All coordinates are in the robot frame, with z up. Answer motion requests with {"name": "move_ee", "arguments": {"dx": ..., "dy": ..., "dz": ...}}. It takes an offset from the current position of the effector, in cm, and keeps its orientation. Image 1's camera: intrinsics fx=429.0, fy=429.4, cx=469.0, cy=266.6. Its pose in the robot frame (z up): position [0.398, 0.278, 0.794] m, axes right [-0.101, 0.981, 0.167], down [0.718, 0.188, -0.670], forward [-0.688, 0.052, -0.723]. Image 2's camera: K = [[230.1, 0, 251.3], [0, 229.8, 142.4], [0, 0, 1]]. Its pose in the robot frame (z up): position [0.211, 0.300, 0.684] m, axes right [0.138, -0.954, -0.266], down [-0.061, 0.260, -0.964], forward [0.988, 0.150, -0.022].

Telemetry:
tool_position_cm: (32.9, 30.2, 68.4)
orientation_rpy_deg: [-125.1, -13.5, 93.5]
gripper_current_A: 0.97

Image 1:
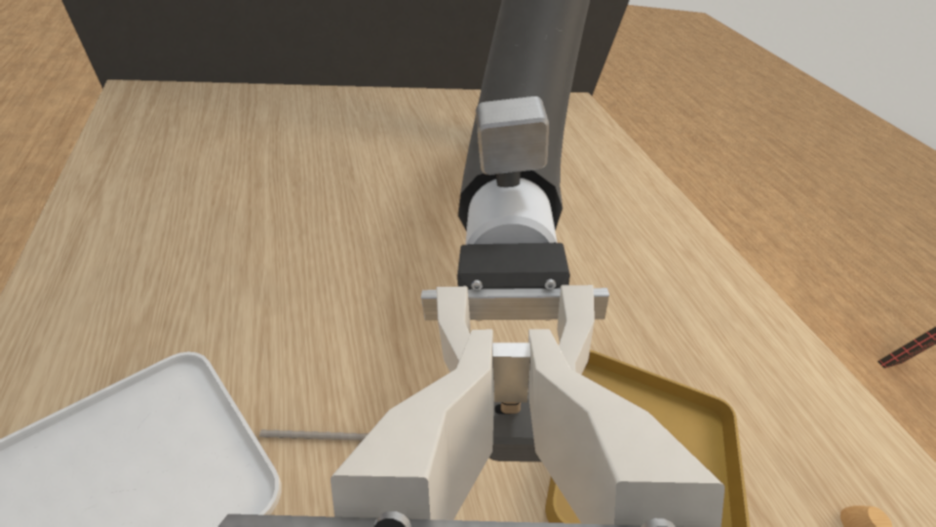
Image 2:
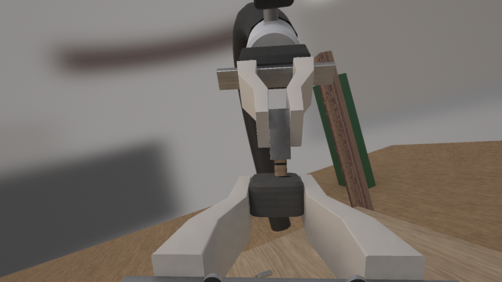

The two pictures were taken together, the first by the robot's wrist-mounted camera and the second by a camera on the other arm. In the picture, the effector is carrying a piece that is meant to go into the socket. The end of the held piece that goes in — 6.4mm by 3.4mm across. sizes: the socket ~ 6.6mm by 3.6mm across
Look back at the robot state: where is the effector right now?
(32.9, 30.2, 68.4)

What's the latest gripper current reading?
0.97 A
